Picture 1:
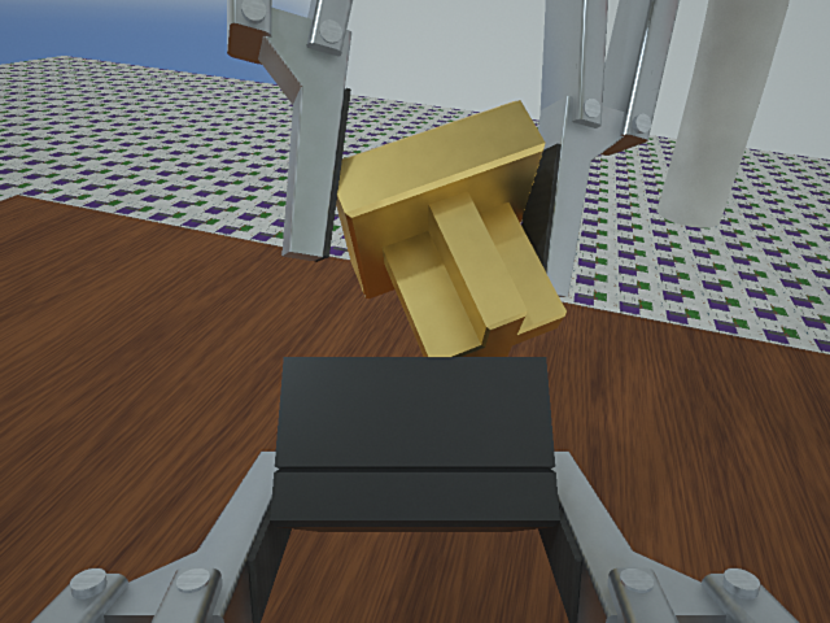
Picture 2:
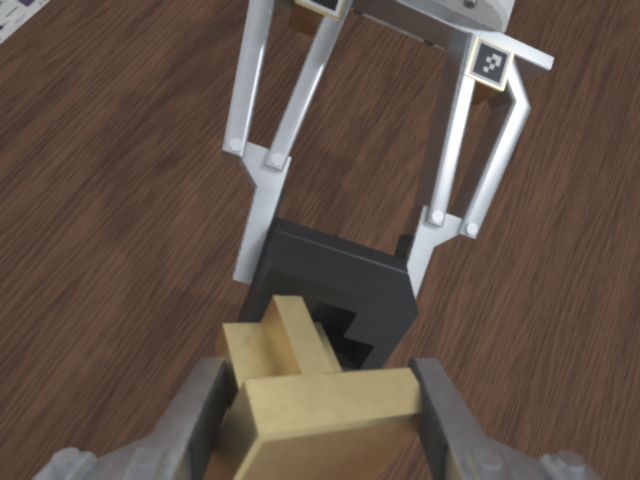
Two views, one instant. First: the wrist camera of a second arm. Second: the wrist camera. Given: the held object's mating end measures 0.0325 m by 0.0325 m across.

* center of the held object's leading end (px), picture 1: [499, 346]
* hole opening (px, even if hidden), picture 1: [415, 389]
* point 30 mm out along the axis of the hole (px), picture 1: [415, 272]
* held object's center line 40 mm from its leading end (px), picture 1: [431, 204]
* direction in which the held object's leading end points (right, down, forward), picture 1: [0.37, 0.86, -0.34]
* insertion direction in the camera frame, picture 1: [0.00, 0.93, -0.37]
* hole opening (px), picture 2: [317, 344]
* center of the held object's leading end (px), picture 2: [269, 331]
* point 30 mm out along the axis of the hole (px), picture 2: [316, 423]
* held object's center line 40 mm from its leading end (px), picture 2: [311, 455]
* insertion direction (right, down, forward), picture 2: [0.00, -0.56, 0.83]
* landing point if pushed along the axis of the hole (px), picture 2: [271, 313]
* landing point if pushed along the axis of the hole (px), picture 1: [500, 380]

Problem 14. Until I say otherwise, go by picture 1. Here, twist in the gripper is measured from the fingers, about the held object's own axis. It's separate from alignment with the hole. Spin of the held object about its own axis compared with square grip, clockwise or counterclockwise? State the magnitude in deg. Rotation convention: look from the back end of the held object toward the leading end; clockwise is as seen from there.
clockwise, 23.4°

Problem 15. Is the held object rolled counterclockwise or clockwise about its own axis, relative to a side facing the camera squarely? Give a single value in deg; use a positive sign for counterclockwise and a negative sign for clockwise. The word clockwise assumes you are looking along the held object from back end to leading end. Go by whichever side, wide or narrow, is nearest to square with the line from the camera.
13.8

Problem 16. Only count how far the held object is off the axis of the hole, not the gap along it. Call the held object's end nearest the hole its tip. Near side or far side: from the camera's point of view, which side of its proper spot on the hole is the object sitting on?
Near side

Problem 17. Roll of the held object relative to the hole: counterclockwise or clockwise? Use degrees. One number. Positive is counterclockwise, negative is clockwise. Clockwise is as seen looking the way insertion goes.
-0.9

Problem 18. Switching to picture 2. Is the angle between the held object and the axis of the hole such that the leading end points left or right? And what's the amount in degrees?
left, 20.7°

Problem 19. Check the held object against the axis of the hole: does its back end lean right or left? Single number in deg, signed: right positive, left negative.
20.7
